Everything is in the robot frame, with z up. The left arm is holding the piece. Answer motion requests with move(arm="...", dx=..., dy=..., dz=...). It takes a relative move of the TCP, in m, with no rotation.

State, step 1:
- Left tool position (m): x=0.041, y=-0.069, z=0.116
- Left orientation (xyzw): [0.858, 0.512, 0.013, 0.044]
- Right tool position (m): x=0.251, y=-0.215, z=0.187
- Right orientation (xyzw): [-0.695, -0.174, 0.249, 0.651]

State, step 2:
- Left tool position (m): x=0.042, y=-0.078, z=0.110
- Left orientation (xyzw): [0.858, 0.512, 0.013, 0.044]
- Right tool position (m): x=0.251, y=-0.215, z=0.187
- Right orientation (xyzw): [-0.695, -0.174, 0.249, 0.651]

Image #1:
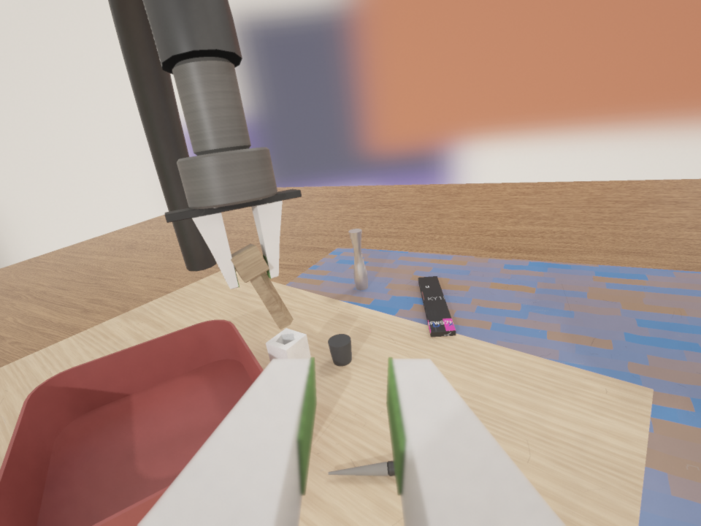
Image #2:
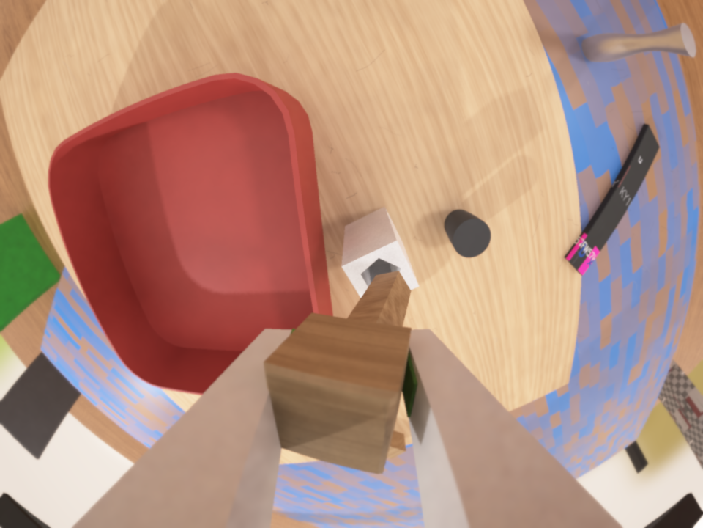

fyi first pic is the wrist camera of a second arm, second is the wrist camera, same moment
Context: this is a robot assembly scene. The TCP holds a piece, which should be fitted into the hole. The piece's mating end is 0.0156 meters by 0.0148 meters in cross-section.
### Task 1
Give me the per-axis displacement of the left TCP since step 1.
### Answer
x=0.001, y=-0.009, z=-0.006
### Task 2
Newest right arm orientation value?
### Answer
[-0.695, -0.174, 0.249, 0.651]
